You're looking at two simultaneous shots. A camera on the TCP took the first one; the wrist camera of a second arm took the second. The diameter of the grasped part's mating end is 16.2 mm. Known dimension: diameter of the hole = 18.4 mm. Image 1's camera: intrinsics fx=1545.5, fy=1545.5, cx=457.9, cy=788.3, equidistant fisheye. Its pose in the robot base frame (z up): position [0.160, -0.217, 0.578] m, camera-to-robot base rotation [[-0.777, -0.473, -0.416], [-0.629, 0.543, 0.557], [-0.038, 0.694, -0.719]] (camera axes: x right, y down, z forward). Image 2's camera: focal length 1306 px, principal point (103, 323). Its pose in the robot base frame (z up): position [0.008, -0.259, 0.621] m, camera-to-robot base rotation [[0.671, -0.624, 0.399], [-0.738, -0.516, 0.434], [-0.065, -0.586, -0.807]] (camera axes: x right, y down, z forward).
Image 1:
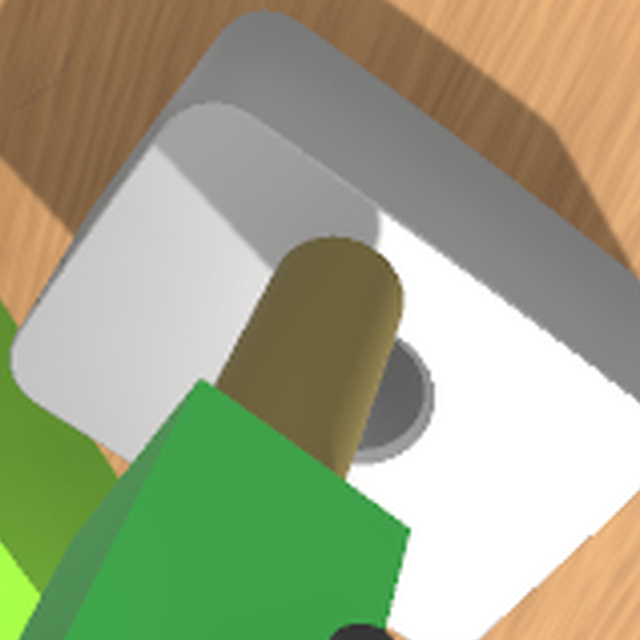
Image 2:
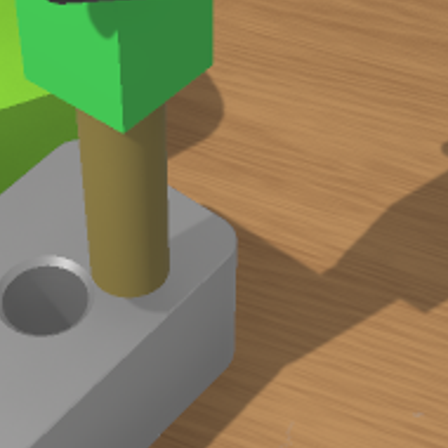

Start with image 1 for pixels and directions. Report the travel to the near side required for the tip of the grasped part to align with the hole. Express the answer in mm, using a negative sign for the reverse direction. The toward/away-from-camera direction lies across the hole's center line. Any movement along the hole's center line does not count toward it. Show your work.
Image 1: tip at (340, 291), hole at (353, 396)
Image 2: tip at (130, 275), hole at (44, 295)
Let g be the gap along the axis, d the offset away from image 1's camera, and s the offset to the right in image 1
s ≈ -4.3 mm
In image 1 it looks -12.2 mm out along the axis: 0.5 g + 0.87 d + 0.02 s = -12.2
In image 2 it looks 18.1 mm across the axis (right is positive): -0.9 d - 0.43 s = 18.1
Solving: g = 7.2 mm, d = -18.1 mm
Answer: -18.1
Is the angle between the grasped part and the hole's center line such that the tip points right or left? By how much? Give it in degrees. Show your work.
Tip at (340, 291)
50 mm back along its center line: (241, 519)
If it were straight, that would be at (286, 523)
The difference has a component of 44.9 px left
At about 10.7 px/mm, that's 44.9 / 10.7 = 4.2 mm
Its tail end leans asin(4.2 / 50) = 5° that way, so its tip points right
Answer: 5 degrees right
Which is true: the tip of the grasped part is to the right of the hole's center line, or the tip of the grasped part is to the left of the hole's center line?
left
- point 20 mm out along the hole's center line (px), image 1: (337, 478)
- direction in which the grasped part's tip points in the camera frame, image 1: [0.12, -0.69, 0.72]
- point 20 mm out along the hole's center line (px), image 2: (34, 234)
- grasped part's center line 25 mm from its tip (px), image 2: (125, 186)
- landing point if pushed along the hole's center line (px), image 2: (132, 295)
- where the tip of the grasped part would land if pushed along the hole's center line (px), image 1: (346, 267)
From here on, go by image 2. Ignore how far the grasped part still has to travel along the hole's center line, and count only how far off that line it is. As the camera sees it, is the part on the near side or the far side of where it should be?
the near side
